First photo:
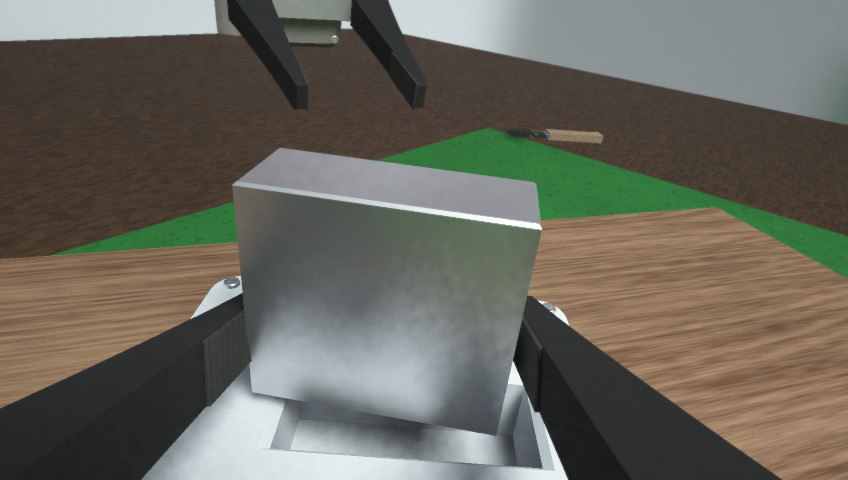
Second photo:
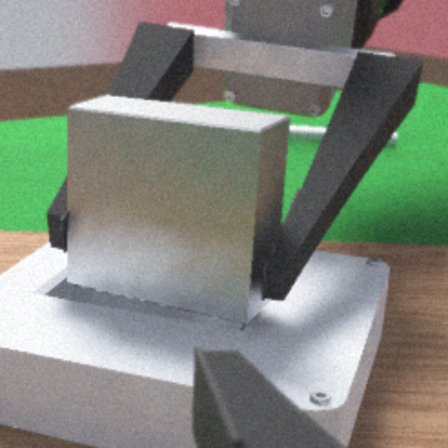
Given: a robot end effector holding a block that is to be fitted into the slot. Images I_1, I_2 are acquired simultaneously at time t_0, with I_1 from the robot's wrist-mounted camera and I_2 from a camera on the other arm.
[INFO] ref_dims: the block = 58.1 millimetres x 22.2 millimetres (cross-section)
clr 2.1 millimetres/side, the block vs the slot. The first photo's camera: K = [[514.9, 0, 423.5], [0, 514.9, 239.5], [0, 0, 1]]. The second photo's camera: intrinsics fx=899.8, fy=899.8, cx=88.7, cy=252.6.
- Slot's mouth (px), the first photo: (410, 407)
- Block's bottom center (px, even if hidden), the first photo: (381, 382)
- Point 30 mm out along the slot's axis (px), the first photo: (420, 309)
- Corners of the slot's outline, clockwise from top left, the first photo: (296, 361), (526, 379), (544, 462), (269, 442)
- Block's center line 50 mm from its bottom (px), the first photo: (393, 201)
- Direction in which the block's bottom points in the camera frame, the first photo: [-0.09, 0.88, 0.47]
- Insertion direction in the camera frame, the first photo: [-0.09, 0.88, 0.47]
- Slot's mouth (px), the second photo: (149, 293)
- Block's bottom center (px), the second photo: (169, 291)
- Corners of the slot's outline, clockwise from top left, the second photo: (39, 292), (75, 264), (259, 294), (237, 327)
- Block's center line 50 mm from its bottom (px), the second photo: (176, 126)
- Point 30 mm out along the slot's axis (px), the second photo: (152, 199)
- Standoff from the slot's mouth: 3.5 mm
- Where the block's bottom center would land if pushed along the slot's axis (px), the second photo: (168, 302)
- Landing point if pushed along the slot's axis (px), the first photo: (381, 392)
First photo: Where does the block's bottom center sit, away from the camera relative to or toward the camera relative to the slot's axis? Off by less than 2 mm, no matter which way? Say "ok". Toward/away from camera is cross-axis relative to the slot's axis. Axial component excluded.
Away
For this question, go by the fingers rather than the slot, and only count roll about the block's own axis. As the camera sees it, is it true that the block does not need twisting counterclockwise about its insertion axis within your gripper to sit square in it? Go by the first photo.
No
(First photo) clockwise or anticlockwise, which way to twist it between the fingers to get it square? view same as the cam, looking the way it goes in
anticlockwise
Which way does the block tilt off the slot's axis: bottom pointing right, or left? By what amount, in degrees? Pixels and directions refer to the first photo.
0.0°
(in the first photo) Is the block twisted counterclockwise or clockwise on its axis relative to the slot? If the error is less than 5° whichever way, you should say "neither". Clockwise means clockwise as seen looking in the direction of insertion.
Clockwise
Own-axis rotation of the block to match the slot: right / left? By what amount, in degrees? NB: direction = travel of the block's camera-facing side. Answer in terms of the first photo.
Right, 7.4°
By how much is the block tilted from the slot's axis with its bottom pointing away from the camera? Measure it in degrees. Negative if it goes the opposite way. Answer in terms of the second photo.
0.0
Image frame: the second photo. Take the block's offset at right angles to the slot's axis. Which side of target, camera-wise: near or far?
Near.
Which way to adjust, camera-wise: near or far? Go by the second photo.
Far.
